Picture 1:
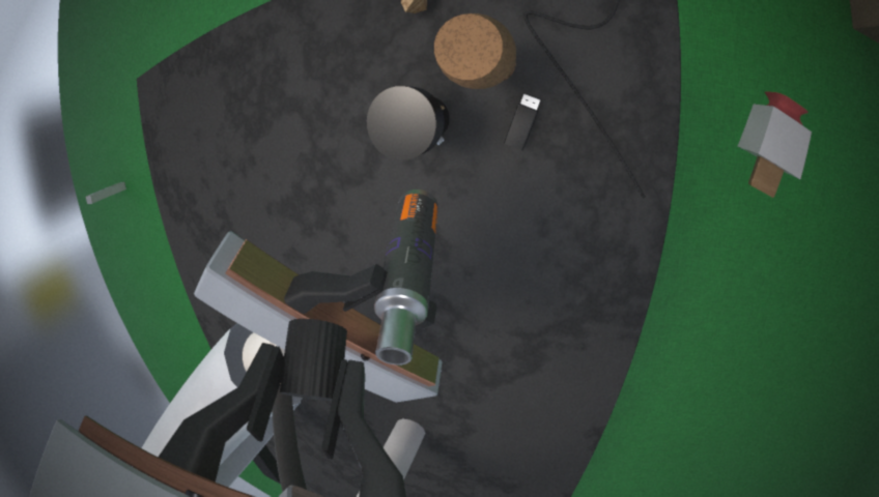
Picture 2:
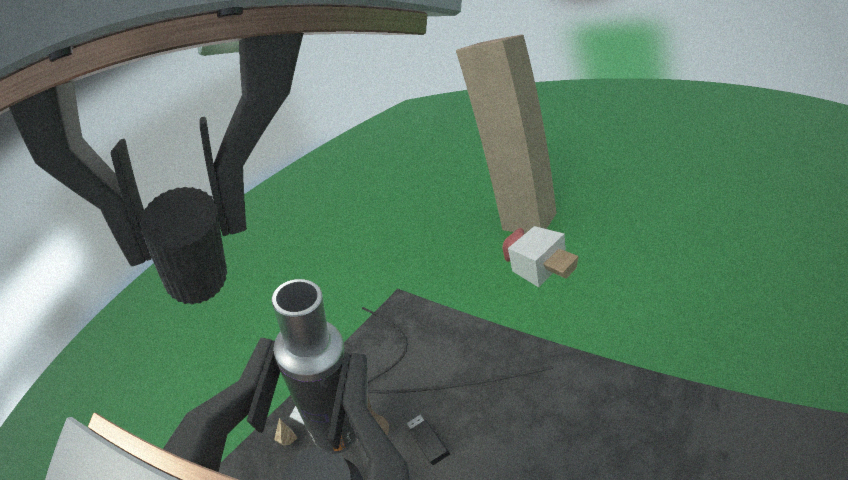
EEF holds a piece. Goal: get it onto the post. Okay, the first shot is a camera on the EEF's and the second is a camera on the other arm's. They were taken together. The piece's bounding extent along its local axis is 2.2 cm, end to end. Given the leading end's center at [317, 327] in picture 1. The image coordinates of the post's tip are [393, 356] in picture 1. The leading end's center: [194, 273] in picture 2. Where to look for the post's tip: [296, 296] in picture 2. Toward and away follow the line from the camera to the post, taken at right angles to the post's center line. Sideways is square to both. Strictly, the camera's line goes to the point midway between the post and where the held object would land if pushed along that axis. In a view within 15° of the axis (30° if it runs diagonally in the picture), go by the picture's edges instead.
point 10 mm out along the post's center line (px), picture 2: [290, 264]
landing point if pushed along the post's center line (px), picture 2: [198, 282]
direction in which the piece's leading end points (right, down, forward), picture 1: [0.00, -0.87, 0.49]
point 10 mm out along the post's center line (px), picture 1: [389, 382]
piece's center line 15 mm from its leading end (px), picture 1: [312, 374]
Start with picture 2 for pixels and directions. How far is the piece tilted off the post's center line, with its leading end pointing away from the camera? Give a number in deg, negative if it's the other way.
17
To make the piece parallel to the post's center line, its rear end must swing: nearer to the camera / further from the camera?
further
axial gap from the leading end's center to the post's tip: 3 mm
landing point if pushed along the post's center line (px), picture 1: [320, 319]
